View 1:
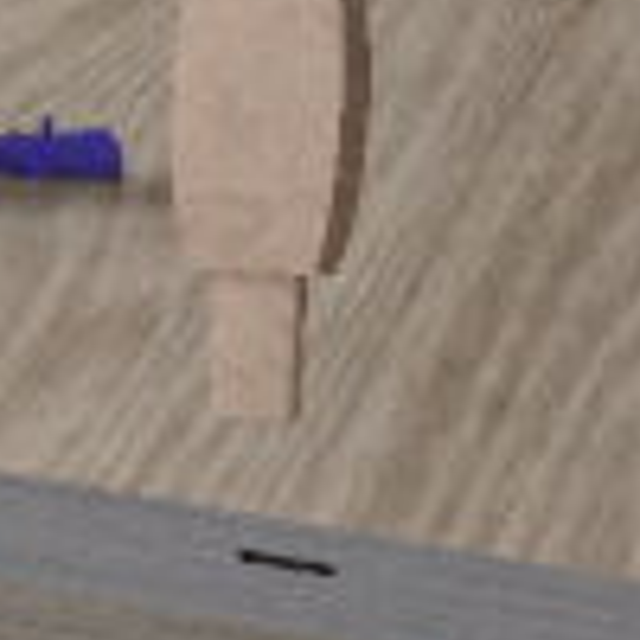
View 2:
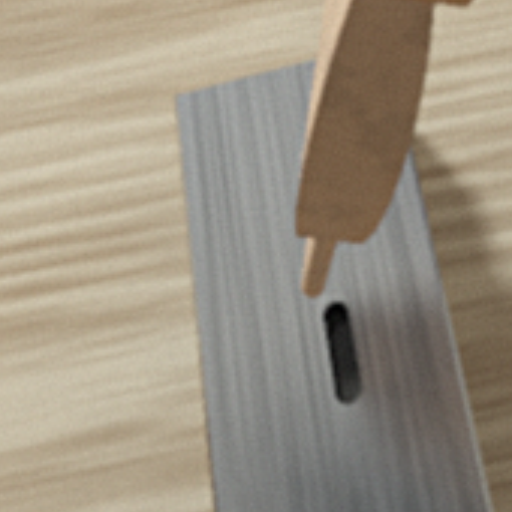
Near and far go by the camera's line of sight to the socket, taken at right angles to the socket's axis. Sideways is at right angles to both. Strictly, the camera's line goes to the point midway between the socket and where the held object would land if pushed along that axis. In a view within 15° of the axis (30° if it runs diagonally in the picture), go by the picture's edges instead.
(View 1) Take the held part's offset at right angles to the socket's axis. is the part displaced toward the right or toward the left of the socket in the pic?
toward the left

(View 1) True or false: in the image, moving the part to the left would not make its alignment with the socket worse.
False

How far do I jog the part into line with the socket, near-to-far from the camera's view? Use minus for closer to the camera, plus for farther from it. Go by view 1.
-1 mm

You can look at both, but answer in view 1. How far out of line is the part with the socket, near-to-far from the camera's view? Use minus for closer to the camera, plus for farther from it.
+1 mm

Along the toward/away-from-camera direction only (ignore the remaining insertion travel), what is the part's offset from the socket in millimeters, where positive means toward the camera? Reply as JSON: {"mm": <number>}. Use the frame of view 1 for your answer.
{"mm": -1}

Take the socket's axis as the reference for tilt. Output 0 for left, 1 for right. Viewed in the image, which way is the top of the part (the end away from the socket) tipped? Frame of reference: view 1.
0

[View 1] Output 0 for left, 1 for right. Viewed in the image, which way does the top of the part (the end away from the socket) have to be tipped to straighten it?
1

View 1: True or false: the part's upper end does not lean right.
true

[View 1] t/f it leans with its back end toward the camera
false
